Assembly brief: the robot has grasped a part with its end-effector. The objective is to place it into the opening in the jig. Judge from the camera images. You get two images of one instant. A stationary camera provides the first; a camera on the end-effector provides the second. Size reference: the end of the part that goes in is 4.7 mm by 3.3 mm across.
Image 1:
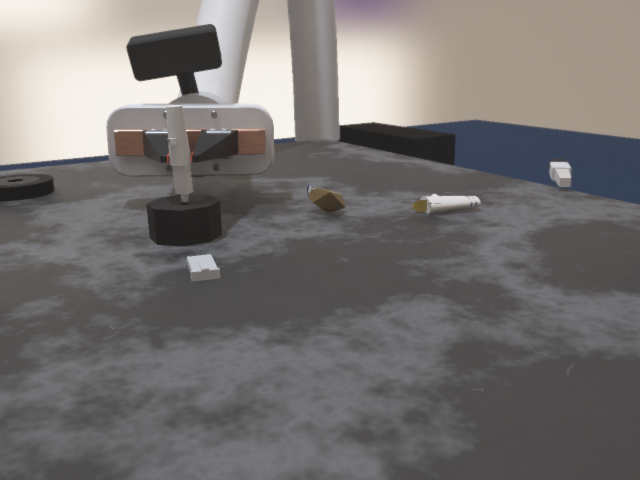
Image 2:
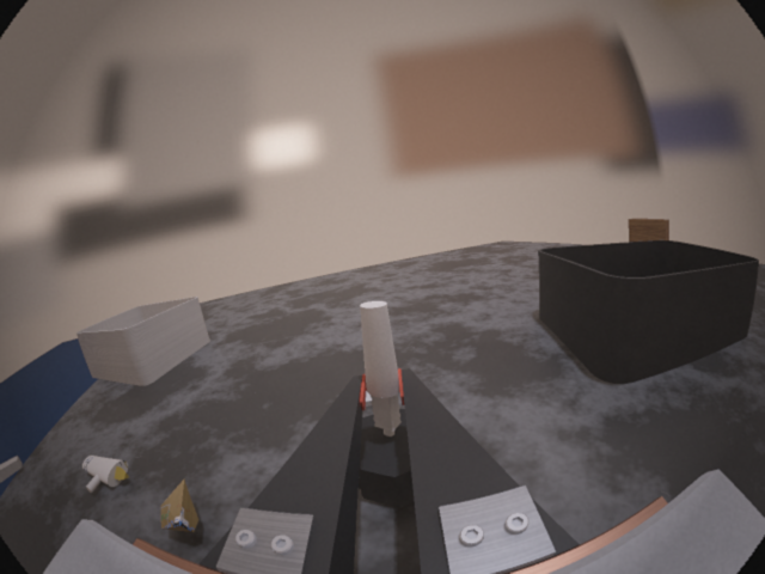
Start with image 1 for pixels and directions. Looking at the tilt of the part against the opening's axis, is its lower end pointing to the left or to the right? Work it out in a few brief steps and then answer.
Lower end at (185, 201)
50 mm back along its center line: (175, 119)
If it were straight, that would be at (178, 118)
The difference has a component of 3.1 px to the left
At about 1.73 px/mm, that's 3.1 / 1.73 = 1.8 mm
Its back end leans asin(1.8 / 50) = 2° that way, so its lower end points to the right
Answer: right
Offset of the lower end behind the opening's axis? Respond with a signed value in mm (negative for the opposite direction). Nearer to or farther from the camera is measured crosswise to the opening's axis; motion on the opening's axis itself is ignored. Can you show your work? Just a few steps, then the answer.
Image 1: lower end at (185, 201), opening at (184, 204)
Image 2: lower end at (389, 433), opening at (389, 428)
Let g be the gap along the axis, d the offset away from image 1's camera, and s the offset to the right in image 1
s ≈ 0.5 mm
In image 1 it looks 2.0 mm out along the axis: 0.97 g + 0.22 d = 2.0
In image 2 it looks -2.2 mm out along the axis: 0.76 g - 0.65 d - 0.01 s = -2.2
Solving: g = 1.0 mm, d = 4.6 mm
Answer: +4.6
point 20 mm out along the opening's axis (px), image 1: (182, 171)
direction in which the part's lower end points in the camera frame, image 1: [0.05, 0.95, 0.31]
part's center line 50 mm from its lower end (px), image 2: (375, 325)
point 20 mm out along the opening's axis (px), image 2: (383, 392)
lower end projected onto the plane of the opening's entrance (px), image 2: (389, 435)
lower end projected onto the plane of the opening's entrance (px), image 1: (185, 202)
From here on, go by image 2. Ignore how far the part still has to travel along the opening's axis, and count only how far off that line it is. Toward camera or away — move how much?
4.5 mm away from the camera.
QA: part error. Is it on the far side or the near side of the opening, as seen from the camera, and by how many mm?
Near side, 4.5 mm
